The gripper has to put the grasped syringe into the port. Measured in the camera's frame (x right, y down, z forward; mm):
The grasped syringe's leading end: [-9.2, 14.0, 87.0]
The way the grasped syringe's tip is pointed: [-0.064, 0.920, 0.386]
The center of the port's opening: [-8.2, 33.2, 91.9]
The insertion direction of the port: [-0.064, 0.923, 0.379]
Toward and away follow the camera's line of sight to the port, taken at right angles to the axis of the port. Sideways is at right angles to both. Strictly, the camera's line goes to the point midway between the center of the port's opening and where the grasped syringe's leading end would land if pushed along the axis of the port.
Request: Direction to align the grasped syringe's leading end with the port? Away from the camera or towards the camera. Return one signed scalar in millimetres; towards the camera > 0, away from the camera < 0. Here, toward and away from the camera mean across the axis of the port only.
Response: +2.9
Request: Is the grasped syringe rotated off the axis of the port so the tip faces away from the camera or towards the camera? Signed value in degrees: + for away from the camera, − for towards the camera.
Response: 0
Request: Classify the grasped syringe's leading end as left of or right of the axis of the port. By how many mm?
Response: Left, 2.1 mm
